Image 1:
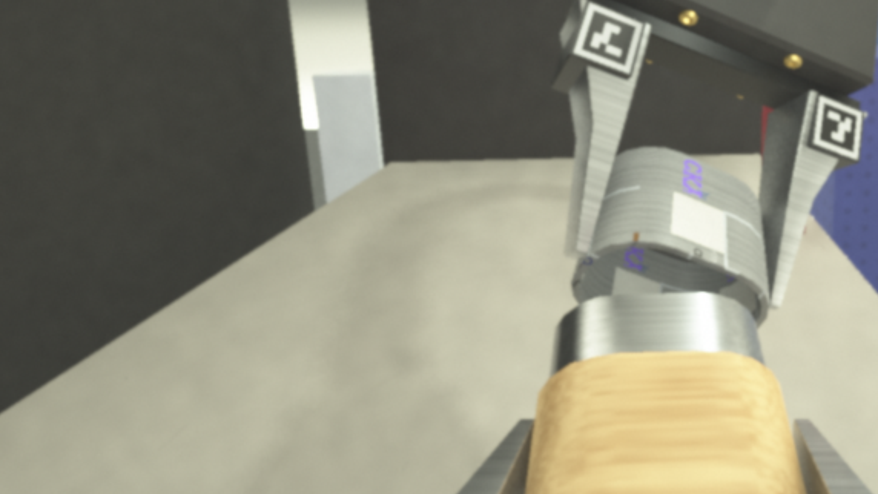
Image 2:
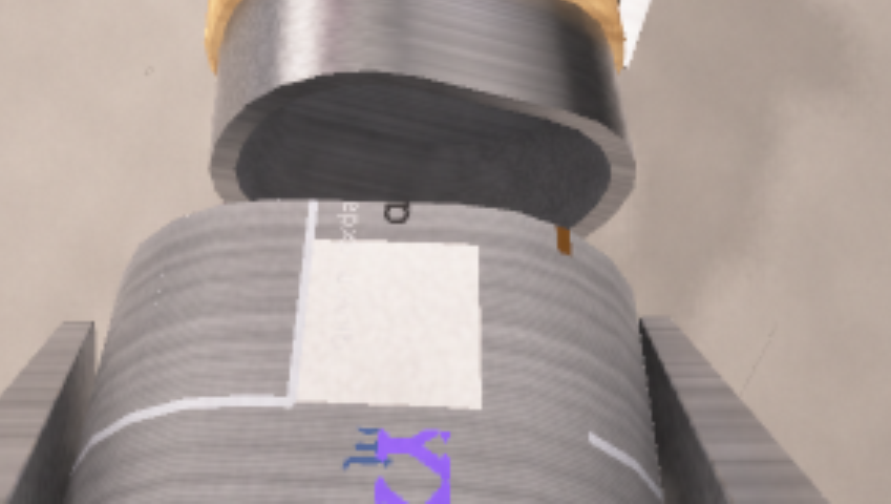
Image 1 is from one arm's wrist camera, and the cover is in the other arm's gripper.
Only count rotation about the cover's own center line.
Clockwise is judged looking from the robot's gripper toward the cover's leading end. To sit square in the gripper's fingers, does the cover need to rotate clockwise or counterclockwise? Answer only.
Clockwise
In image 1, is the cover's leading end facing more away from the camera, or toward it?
Toward
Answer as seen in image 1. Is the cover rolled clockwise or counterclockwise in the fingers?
Clockwise
